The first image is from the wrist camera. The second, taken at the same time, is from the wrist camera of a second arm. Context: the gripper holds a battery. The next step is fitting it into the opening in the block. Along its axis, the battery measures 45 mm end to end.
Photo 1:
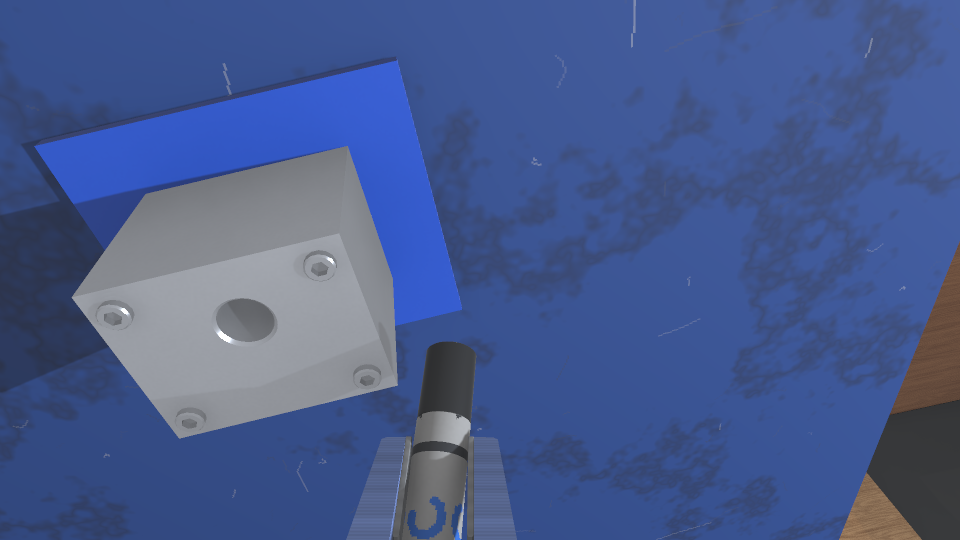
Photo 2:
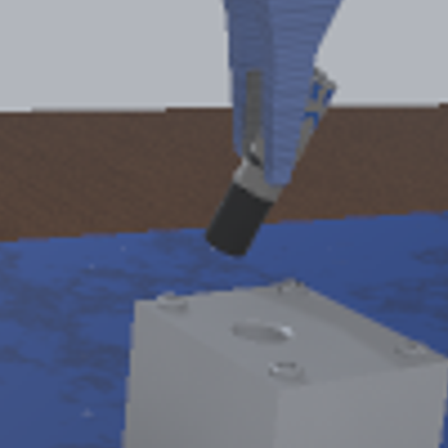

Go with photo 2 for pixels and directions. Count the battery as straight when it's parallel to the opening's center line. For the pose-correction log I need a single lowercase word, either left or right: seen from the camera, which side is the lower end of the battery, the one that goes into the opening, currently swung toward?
left

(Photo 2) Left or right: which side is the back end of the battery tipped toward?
Right

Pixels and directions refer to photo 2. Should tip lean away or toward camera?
toward

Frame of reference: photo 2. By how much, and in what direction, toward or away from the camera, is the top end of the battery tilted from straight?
3.4° toward the camera

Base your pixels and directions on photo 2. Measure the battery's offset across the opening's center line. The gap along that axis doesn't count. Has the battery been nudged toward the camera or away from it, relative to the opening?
Away from it

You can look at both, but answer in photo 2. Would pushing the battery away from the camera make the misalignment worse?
Yes

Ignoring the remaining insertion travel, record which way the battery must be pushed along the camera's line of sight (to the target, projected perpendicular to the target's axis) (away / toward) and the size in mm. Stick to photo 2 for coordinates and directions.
Toward, 40.7 mm

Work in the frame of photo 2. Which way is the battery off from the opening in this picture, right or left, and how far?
Left, 9.8 mm
